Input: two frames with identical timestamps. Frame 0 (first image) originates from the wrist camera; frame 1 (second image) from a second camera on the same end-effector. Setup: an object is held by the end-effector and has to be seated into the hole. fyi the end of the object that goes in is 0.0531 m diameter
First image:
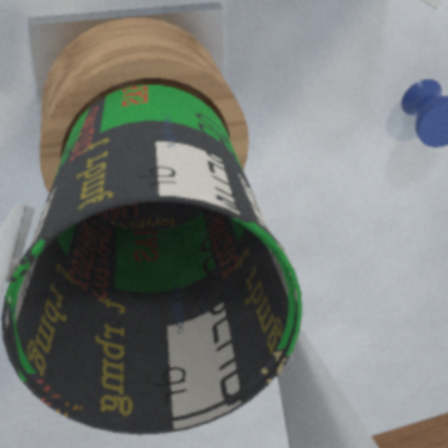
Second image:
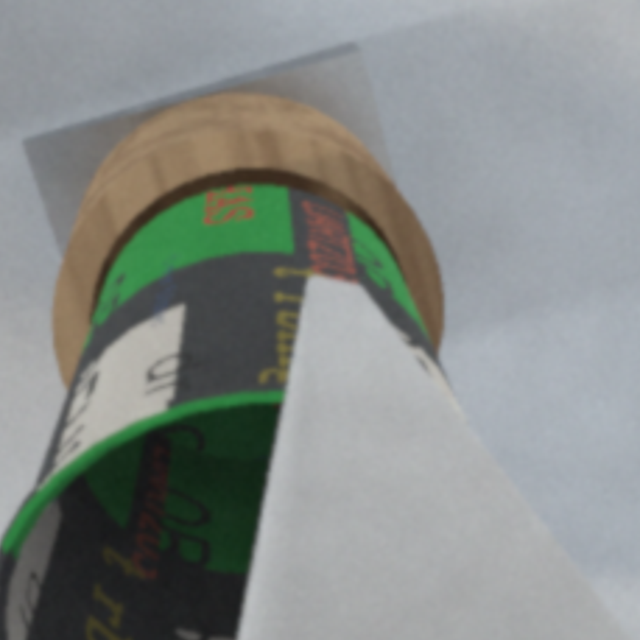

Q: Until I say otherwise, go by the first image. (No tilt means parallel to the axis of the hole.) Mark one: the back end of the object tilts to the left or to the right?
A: left

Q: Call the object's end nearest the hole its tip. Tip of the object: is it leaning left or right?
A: Right.

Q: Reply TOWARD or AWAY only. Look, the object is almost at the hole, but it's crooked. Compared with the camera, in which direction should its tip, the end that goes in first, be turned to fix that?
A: TOWARD
